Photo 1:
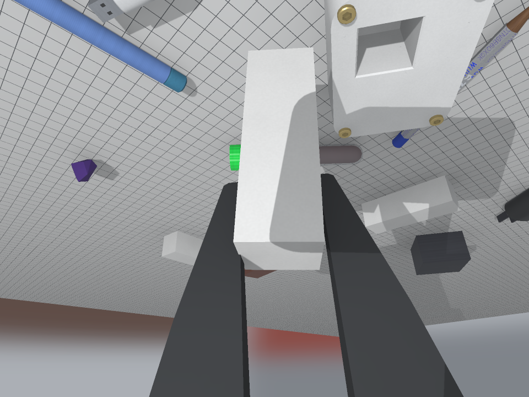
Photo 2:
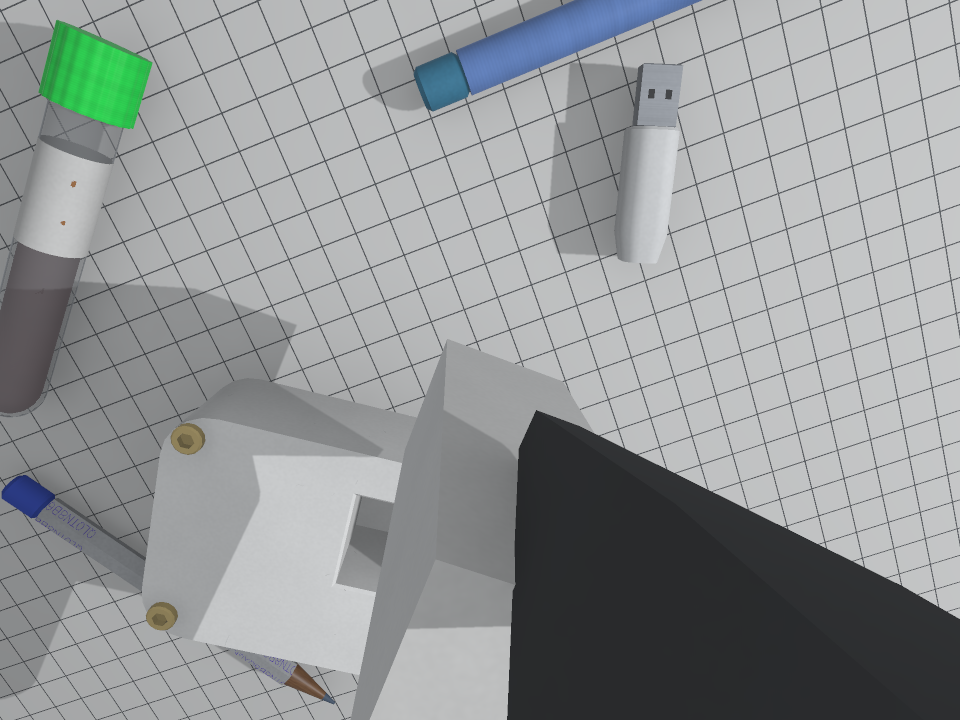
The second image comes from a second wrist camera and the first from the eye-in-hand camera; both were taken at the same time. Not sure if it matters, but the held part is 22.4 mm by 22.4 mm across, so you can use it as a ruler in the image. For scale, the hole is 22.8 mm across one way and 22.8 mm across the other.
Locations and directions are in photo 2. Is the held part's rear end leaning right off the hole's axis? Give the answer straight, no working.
Yes

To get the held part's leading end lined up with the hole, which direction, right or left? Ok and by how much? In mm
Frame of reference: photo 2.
Left, 13.8 mm

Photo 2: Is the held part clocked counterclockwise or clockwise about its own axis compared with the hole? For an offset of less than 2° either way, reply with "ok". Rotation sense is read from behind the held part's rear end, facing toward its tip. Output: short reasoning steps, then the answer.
Across its tip, its midline runs from (425, 395) to (539, 435)
Matched to the hole, that would run from (423, 401) to (541, 429)
So it's rolled about 6° clockwise
Answer: Clockwise

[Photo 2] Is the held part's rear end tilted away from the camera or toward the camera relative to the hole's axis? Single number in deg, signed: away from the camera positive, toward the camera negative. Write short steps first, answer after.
If it were straight, the held part would be seen about 22° from end-on
It's seen about 19° from end-on
Its rear end leans 22 - 19 = 3° toward the camera, so its tip points away from the camera
Answer: -3

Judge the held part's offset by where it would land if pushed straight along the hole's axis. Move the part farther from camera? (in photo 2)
Yes
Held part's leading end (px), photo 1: (281, 74)
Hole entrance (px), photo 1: (387, 49)
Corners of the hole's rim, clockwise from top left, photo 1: (358, 29), (423, 17), (412, 67), (356, 77)
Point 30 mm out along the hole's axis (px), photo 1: (403, 107)
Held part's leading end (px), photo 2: (483, 415)
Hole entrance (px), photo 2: (396, 553)
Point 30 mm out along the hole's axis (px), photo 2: (375, 652)
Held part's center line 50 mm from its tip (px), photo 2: (504, 571)
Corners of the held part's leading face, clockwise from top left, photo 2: (447, 338), (562, 381), (516, 488), (404, 449)
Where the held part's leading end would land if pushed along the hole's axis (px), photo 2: (482, 391)
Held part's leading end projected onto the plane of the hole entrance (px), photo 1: (280, 50)
